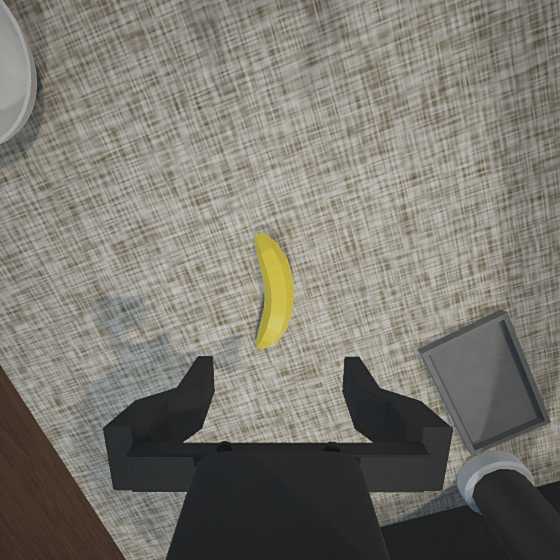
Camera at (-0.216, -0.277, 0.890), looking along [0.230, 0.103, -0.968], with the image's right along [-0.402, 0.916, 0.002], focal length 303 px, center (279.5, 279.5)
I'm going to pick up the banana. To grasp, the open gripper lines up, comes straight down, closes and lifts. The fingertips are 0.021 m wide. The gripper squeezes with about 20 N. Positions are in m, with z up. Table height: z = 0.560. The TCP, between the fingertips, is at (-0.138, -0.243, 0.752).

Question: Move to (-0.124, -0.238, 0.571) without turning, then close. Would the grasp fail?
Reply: No.

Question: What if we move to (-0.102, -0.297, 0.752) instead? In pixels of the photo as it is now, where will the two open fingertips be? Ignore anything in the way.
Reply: (90, 393) and (218, 393)

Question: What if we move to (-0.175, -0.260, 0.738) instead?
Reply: (213, 289) and (340, 290)

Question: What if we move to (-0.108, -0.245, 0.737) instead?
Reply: (197, 400) and (310, 400)

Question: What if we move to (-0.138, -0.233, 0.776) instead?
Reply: (222, 411) and (373, 411)

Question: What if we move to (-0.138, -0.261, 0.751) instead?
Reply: (180, 360) and (310, 360)

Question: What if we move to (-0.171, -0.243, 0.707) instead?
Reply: (247, 291) and (352, 292)

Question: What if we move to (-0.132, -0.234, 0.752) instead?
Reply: (225, 389) and (352, 389)

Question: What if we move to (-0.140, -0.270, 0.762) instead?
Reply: (156, 361) and (298, 362)
